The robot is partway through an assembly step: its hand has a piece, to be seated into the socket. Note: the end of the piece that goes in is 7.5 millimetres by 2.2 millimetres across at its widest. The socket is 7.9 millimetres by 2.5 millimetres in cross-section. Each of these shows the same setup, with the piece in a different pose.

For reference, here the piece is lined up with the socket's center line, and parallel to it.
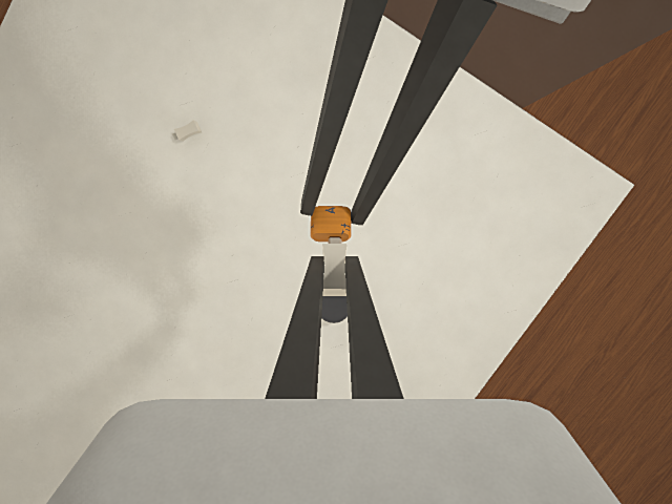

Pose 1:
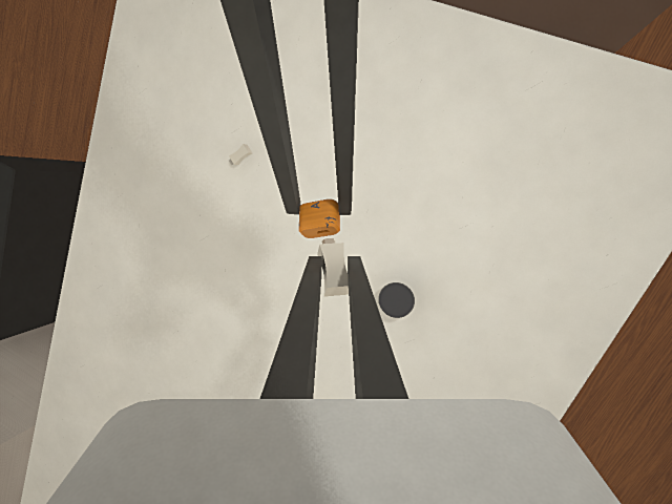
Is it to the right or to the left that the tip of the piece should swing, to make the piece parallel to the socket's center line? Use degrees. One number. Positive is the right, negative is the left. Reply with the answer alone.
9
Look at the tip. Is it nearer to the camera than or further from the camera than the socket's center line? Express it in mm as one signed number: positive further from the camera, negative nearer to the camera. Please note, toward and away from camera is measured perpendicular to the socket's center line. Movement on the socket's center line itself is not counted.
3.4
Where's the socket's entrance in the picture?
(323,231)
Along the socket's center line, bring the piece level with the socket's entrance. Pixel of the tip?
(328,234)
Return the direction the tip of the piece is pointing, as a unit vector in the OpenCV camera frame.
[-0.16, -0.86, 0.48]
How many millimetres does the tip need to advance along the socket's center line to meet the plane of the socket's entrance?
3.0 mm
